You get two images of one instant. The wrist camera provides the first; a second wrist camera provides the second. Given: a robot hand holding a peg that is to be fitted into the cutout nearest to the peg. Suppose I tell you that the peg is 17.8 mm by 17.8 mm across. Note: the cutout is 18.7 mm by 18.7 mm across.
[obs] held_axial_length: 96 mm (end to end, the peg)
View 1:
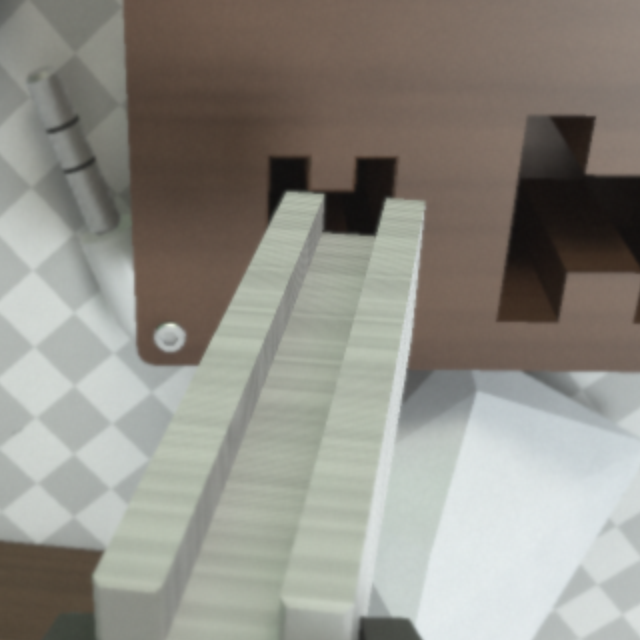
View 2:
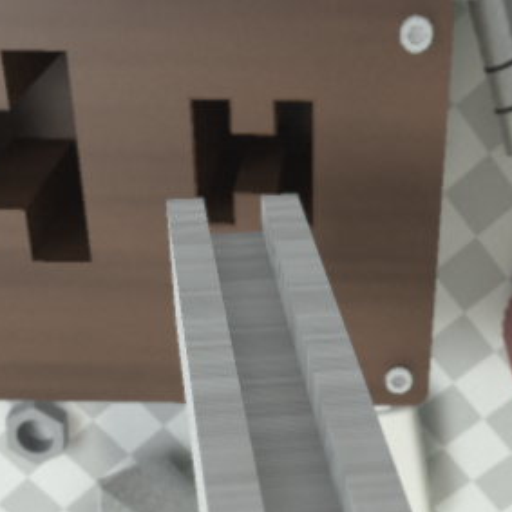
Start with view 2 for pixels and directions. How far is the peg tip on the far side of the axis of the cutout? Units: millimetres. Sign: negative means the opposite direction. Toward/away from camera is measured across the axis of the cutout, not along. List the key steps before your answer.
View 2: tip at (234, 259), cutout at (254, 164)
View 1: tip at (350, 264), cutout at (329, 221)
Let g be the gap along the axis, d the offset away from view 2's camera, and s the offset to the right in view 2
s ≈ 0.1 mm
In view 2 it looks 12.7 mm out along the axis: 0.27 g + 0.96 d = 12.7
In view 1 it looks 5.8 mm out along the axis: 0.35 g - 0.84 d - 0.41 s = 5.8
Solving: g = 28.9 mm, d = 5.1 mm
=> +5.1
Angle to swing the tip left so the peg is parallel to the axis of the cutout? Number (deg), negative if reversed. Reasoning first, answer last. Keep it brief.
Tip at (234, 259)
50 mm back along its center line: (276, 444)
If it were straight, that would be at (199, 421)
The difference has a component of 80.8 px right
At about 9.28 px/mm, that's 80.8 / 9.28 = 8.7 mm
Its rear end leans asin(8.7 / 50) = 10° that way, so its tip points left
=> -10
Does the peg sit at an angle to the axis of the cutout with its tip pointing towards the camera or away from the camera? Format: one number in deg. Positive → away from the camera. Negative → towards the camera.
-1
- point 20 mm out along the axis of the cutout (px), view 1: (336, 272)
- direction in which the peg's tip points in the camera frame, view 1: [0.17, -0.57, 0.81]
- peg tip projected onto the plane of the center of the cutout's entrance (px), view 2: (248, 196)
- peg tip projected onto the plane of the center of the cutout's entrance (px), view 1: (338, 188)
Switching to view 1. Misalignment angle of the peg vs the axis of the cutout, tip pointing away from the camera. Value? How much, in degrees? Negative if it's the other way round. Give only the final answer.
+5
